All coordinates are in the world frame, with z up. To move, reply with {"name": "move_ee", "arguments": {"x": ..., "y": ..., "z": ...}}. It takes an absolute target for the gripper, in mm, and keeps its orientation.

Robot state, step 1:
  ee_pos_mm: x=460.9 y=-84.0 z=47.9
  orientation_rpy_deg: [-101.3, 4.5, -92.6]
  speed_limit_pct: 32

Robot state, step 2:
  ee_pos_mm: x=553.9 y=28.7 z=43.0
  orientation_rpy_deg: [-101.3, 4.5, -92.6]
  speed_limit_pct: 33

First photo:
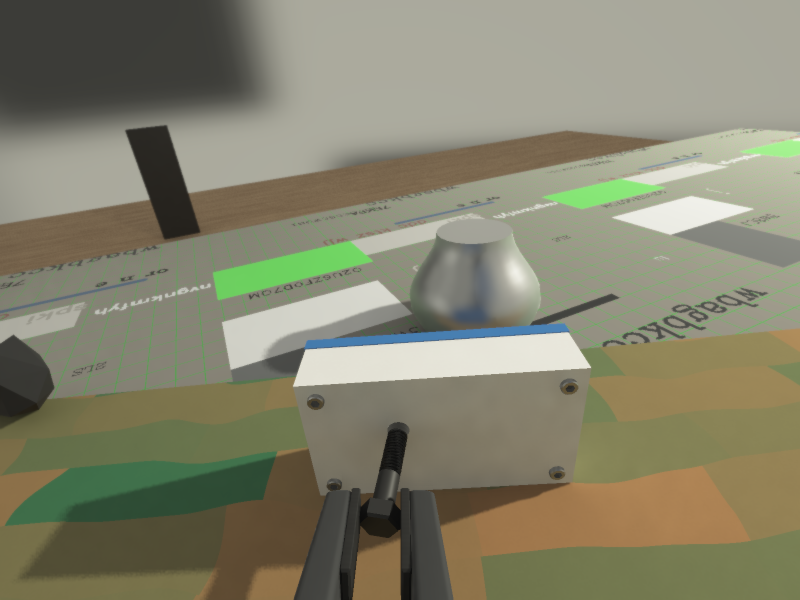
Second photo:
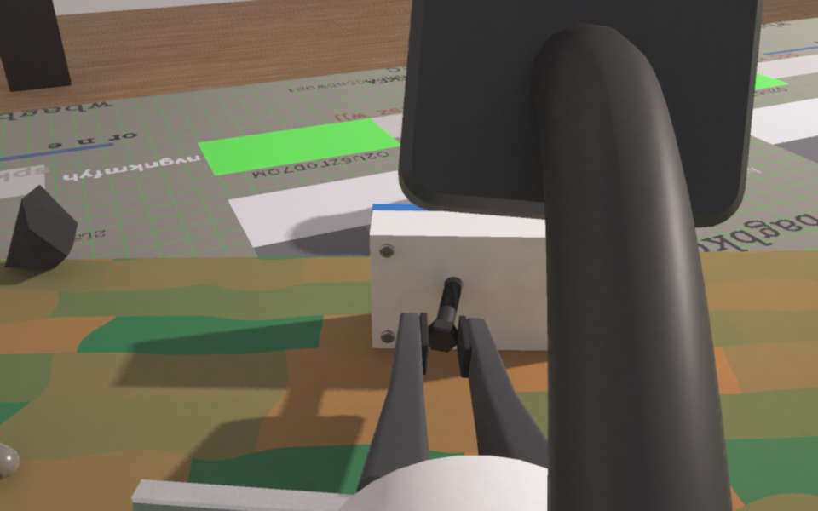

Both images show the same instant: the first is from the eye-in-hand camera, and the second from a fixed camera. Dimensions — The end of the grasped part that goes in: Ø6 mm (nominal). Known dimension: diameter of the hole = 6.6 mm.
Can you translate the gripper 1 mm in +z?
{"name": "move_ee", "arguments": {"x": 553.9, "y": 28.7, "z": 44.0}}
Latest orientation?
[-101.3, 4.5, -92.6]
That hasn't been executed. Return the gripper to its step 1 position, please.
{"name": "move_ee", "arguments": {"x": 460.9, "y": -84.0, "z": 47.9}}
